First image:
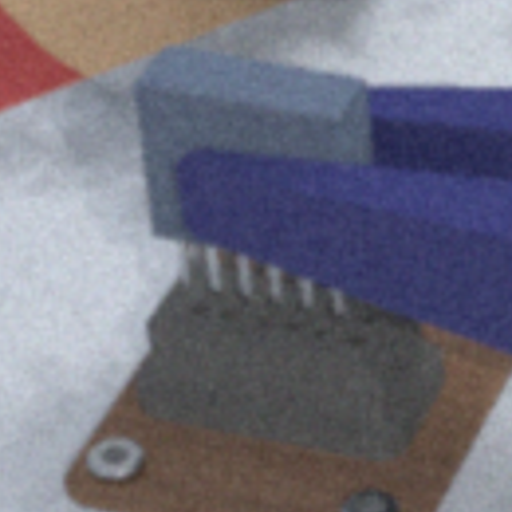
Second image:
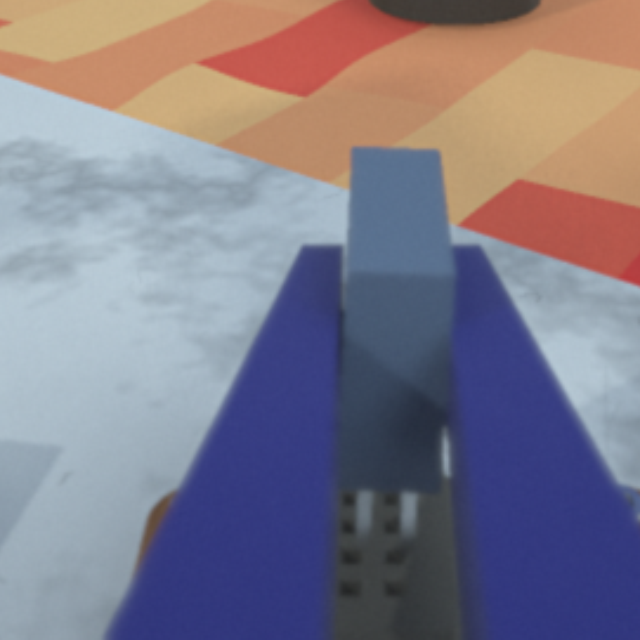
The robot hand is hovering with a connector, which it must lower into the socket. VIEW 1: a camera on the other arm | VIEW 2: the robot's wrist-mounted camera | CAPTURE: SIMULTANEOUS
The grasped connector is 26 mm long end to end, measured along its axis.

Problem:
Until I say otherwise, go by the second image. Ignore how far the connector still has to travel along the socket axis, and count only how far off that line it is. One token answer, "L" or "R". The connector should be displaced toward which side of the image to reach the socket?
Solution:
L

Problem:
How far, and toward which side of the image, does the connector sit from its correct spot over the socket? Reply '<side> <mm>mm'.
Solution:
right 1mm

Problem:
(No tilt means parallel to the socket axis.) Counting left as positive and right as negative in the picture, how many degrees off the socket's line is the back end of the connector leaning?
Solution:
-2.6°

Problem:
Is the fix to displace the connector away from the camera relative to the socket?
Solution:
No

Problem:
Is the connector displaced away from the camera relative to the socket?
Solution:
Yes
